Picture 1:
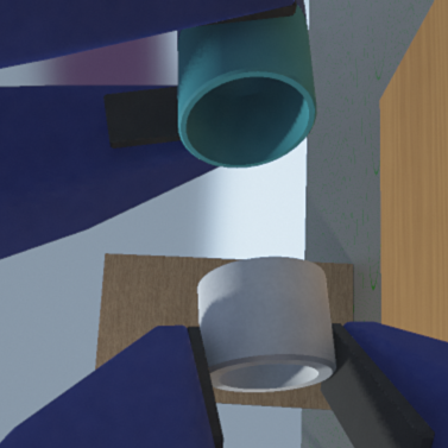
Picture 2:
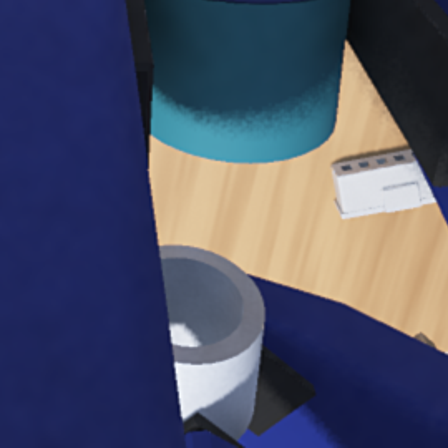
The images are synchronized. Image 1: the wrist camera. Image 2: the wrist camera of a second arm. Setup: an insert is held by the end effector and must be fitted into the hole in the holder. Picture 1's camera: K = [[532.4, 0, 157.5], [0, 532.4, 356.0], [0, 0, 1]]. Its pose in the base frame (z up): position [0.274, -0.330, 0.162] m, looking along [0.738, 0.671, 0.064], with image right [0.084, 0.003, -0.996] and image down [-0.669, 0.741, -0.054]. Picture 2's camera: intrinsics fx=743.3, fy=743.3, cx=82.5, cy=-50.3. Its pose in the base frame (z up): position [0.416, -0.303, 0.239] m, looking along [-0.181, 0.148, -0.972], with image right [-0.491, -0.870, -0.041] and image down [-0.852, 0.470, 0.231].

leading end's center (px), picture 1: [260, 285]
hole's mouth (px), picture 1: [246, 125]
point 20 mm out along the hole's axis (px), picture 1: [252, 221]
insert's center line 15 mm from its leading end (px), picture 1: [266, 370]
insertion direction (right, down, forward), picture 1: [0.00, -0.95, 0.31]
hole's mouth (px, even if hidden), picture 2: [229, 107]
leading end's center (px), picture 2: [184, 298]
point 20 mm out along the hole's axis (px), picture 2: [220, 244]
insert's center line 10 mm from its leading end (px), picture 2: [180, 356]
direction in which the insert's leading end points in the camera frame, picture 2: [0.02, -0.95, -0.31]
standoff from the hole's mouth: 30.0 mm
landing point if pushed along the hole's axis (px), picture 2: [194, 101]
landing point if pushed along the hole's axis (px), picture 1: [251, 141]

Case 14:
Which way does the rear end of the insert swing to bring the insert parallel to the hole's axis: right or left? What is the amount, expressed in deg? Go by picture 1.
left, 1 deg

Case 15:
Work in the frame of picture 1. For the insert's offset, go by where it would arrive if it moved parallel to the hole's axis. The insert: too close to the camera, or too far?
Too far

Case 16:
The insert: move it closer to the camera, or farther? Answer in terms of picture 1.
Closer
